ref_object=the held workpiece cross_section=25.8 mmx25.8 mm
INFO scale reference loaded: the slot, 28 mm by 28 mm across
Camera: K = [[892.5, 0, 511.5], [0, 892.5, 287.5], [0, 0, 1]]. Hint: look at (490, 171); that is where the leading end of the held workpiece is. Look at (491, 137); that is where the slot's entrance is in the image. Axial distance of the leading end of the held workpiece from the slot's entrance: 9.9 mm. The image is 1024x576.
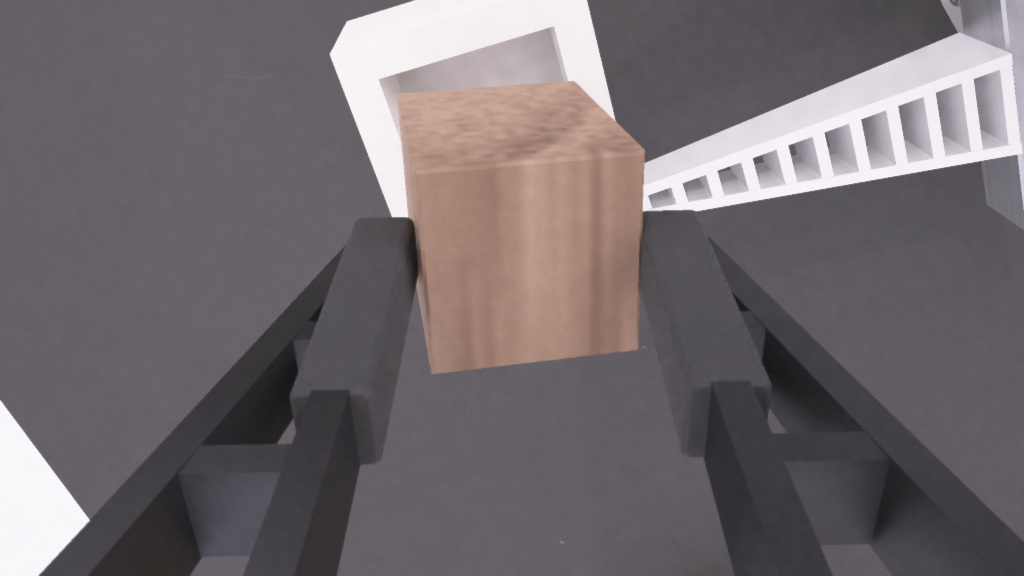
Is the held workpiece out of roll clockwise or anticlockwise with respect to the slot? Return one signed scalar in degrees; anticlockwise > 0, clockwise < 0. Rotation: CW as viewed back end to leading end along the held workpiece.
-14
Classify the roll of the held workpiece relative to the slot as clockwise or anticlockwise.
Clockwise
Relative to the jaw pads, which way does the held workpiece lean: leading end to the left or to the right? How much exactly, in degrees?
Left, 10°
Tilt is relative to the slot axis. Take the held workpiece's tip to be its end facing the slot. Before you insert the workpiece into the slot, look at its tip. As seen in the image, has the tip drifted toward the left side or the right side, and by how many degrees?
The left side, 7 degrees
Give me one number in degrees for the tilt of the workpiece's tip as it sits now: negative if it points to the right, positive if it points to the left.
+7°
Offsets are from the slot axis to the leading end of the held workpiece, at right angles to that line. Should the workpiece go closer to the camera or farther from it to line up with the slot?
Closer
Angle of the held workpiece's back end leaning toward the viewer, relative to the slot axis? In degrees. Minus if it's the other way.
2
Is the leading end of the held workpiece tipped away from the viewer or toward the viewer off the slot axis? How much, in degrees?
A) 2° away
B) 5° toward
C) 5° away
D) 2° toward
A
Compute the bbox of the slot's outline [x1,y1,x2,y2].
[378, 26, 596, 237]
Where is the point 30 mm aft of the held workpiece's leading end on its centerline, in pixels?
(526, 250)
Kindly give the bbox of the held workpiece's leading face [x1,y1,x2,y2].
[399, 83, 571, 255]
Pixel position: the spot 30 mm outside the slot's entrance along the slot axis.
(499, 211)
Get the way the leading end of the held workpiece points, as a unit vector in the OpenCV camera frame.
[-0.17, -0.43, 0.89]
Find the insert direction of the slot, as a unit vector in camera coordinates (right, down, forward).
[-0.05, -0.47, 0.88]
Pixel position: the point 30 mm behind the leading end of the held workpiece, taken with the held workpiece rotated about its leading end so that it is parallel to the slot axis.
(498, 260)
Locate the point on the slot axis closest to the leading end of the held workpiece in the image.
(493, 158)
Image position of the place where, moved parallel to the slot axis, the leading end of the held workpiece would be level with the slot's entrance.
(488, 149)
